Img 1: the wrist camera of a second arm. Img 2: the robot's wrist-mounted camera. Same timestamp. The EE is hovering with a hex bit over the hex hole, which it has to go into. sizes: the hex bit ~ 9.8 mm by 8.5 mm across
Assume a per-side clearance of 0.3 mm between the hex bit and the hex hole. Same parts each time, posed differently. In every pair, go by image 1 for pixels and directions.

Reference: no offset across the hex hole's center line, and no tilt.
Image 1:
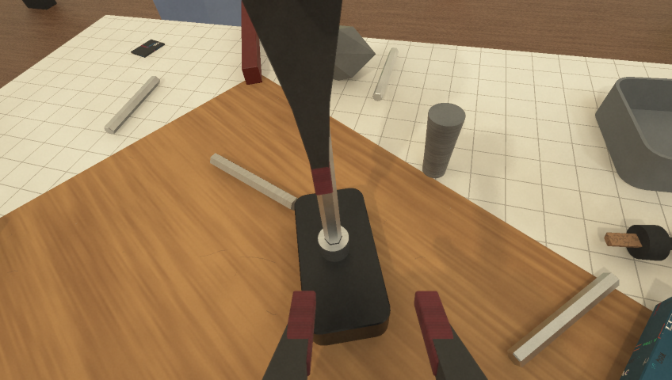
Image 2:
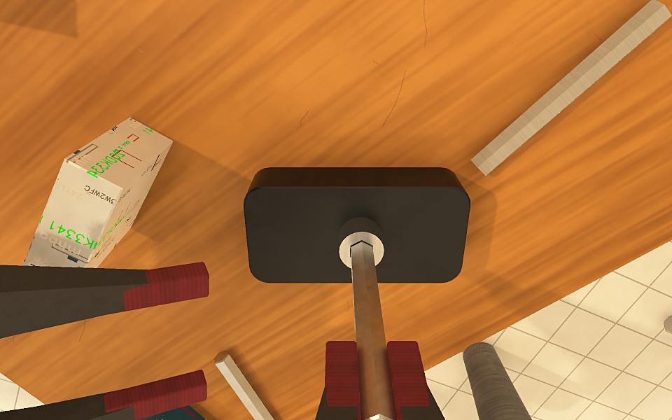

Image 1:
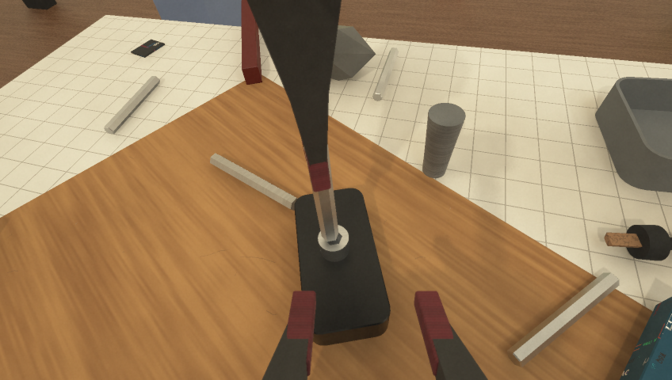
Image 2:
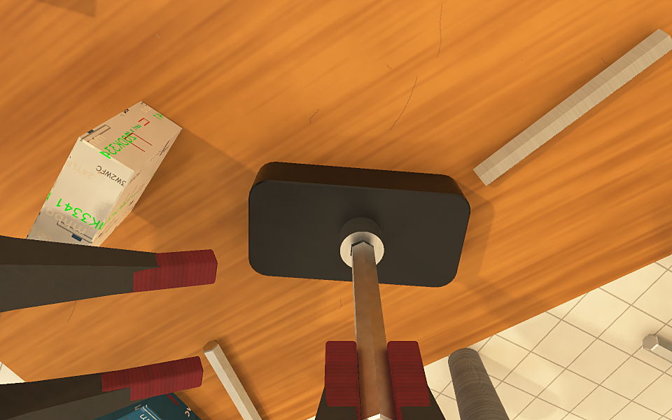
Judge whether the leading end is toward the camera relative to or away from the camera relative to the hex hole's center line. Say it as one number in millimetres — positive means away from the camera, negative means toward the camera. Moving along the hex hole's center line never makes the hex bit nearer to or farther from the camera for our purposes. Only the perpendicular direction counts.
-0.1
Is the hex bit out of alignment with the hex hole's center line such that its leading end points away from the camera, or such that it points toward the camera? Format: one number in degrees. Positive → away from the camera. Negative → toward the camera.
0
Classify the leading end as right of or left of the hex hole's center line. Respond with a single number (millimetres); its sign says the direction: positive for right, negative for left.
-1.5

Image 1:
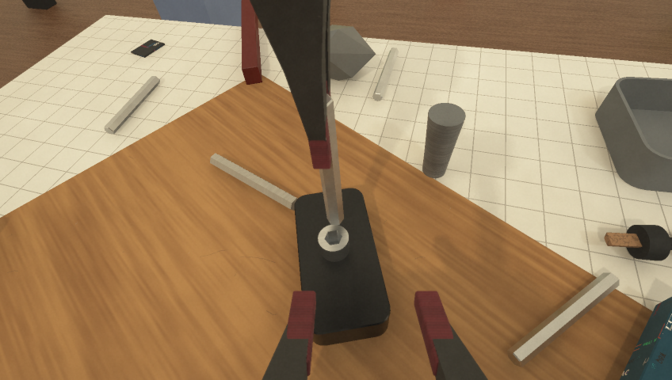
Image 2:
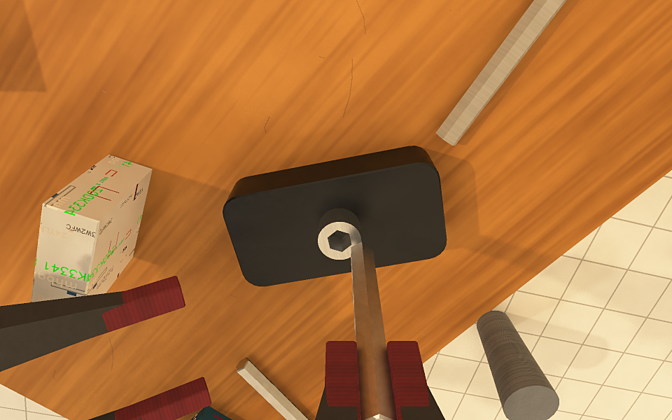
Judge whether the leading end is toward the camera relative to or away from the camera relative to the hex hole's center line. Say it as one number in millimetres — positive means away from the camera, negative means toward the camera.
8.3
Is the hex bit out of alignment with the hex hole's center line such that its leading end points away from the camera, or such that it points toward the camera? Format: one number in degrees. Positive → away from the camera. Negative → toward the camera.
0
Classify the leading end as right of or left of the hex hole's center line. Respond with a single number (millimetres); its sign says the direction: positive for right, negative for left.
2.7

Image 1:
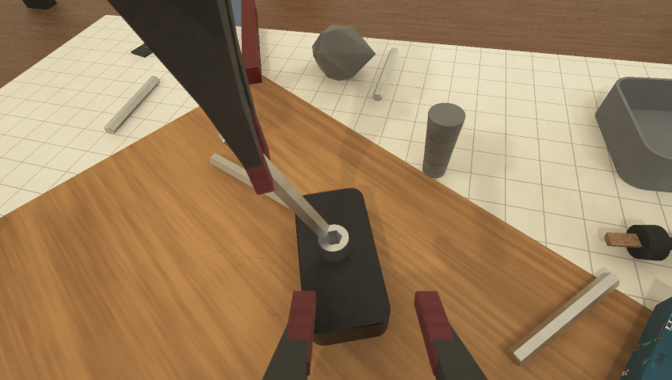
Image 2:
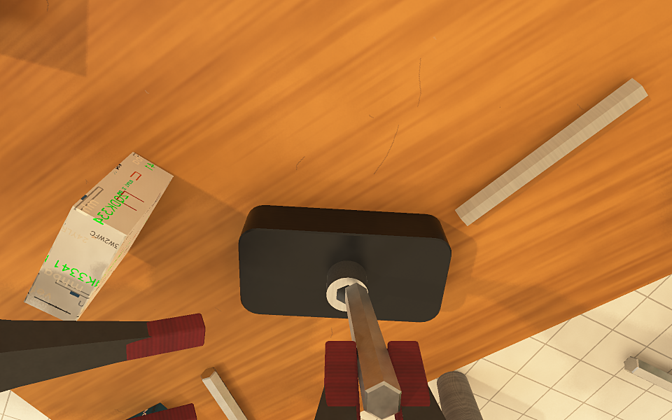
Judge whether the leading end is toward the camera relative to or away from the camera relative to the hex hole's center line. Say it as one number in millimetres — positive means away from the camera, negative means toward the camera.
2.9
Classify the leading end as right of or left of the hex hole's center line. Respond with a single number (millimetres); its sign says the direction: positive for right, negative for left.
-5.5
